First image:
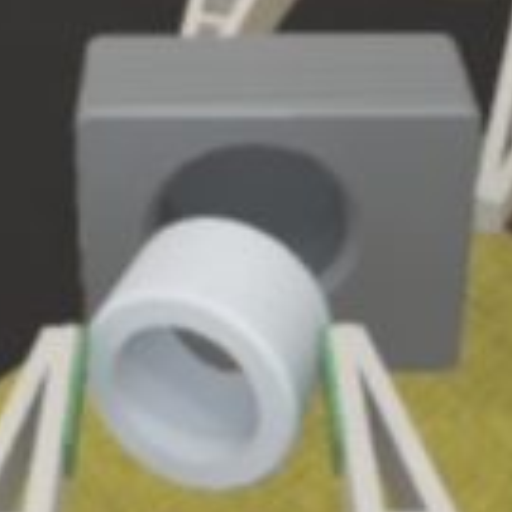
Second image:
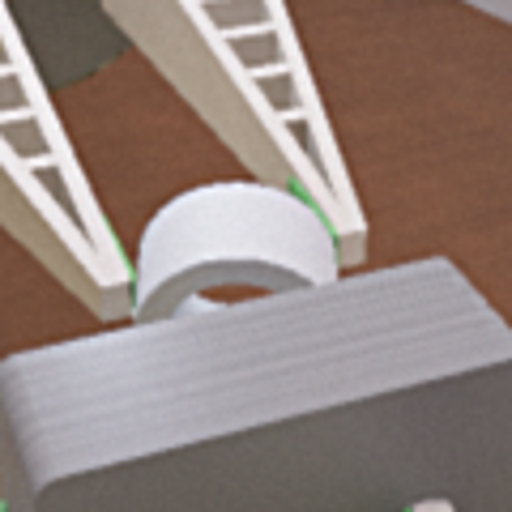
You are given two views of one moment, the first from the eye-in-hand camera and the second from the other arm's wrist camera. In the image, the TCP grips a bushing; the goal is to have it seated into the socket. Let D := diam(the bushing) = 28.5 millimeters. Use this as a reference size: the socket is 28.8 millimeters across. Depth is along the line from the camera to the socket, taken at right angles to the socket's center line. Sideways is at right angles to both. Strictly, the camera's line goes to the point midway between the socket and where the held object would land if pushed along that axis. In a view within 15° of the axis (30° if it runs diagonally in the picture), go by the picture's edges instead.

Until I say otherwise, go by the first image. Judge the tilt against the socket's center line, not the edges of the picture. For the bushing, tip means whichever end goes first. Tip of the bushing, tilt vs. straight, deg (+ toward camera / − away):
-7.4°
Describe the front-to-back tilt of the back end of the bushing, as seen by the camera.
Leaning toward the camera
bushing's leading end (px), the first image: [229, 313]
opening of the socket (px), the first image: [252, 234]
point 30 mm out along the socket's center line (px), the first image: [262, 400]
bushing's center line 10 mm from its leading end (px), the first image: [202, 362]
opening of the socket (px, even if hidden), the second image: [258, 437]
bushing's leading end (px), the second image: [237, 337]
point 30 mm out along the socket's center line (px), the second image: [179, 298]
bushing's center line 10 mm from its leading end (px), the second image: [237, 286]
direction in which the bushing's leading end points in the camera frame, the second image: [-0.02, 0.50, -0.86]
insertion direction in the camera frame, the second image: [0.35, 0.38, -0.86]
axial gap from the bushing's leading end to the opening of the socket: 17.1 mm
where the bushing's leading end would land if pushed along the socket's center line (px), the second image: [287, 419]
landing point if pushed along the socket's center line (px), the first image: [226, 225]
